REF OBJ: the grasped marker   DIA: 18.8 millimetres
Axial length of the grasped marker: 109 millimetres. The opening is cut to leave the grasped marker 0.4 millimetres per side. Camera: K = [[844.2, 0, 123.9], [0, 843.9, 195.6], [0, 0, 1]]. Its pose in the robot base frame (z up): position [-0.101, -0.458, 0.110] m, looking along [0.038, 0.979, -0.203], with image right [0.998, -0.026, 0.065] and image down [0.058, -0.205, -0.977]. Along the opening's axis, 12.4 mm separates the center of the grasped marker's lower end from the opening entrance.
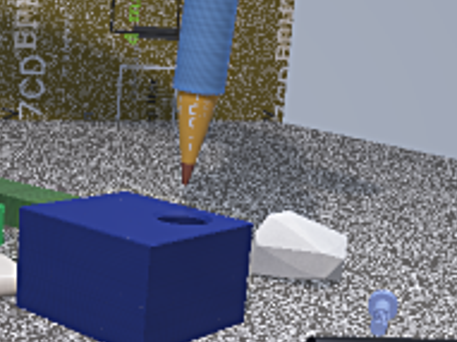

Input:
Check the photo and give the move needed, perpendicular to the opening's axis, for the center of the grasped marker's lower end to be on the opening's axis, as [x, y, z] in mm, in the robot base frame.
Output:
[0.0, 0.0, 0.0]
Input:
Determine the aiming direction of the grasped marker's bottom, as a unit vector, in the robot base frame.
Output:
[-0.05, 0.06, -1.00]
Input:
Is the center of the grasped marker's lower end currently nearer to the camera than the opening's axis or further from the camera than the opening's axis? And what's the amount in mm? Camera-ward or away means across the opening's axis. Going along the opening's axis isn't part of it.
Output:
Hard to tell from this view: somewhere between 12 mm nearer and 5 mm further. A closer look or another angle would help.
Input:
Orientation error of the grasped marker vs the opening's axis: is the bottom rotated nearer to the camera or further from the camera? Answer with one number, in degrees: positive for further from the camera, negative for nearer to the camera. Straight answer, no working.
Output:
3
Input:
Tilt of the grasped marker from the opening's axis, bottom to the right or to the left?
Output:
left
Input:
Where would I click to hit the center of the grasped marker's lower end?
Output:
(184, 185)
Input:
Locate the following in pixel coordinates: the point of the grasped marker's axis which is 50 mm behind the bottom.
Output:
(204, 50)
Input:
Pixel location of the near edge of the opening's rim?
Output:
(181, 223)
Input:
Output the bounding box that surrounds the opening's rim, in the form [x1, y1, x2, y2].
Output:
[156, 211, 208, 223]
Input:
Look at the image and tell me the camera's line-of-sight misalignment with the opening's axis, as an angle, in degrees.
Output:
77 degrees
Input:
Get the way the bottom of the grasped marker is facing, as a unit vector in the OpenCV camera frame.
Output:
[-0.12, 0.96, 0.26]
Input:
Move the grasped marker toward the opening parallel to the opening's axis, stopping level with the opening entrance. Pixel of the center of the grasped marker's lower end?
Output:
(182, 217)
